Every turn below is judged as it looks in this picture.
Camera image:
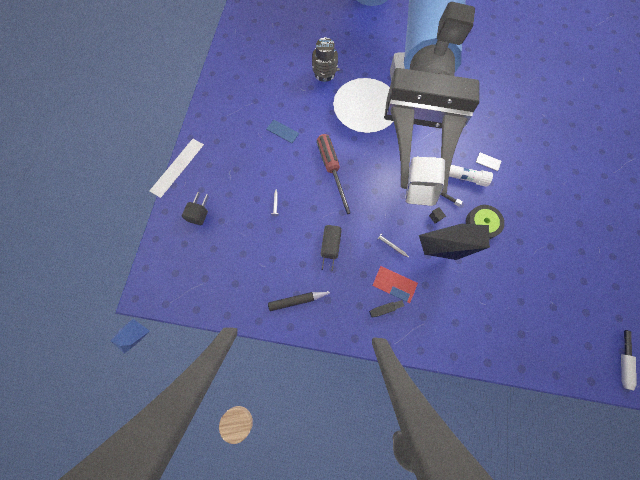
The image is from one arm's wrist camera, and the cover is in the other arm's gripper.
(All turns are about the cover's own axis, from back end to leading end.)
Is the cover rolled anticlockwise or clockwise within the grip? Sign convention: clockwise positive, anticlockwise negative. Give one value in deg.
-10
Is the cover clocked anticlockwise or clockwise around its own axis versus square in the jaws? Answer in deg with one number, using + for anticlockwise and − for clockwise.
10
